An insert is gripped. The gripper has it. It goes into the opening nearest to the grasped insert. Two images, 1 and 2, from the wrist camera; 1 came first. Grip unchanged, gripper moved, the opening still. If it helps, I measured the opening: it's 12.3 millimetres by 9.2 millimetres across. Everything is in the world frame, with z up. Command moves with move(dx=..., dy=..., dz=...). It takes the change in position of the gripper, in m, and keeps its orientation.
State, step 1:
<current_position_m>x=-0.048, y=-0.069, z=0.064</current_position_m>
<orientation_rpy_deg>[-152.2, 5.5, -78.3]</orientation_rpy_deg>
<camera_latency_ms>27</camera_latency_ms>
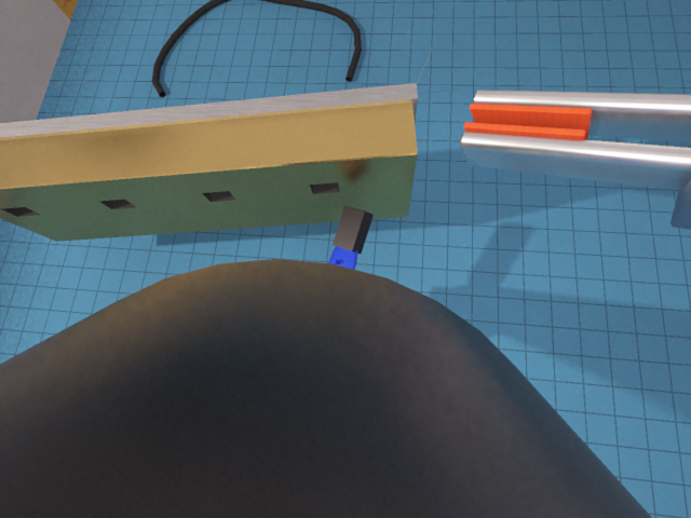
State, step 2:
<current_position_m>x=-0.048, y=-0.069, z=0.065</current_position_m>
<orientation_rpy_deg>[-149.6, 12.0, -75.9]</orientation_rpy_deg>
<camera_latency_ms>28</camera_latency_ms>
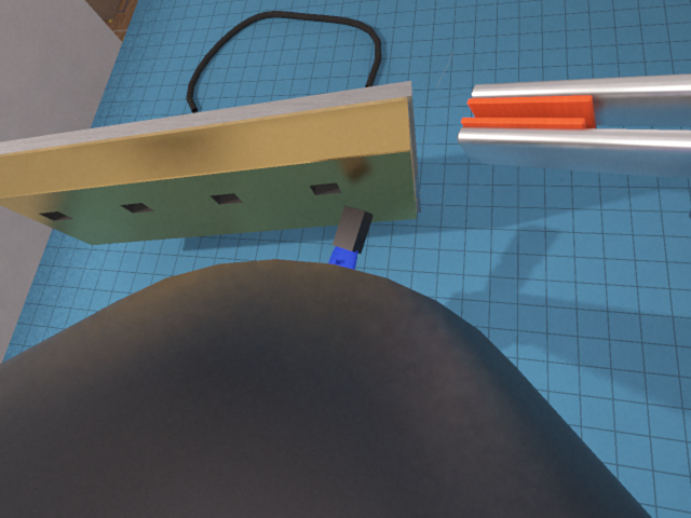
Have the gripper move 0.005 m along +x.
move(dx=0.005, dy=0.000, dz=0.000)
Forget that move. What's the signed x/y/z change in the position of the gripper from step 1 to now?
x=0.000, y=0.000, z=0.001
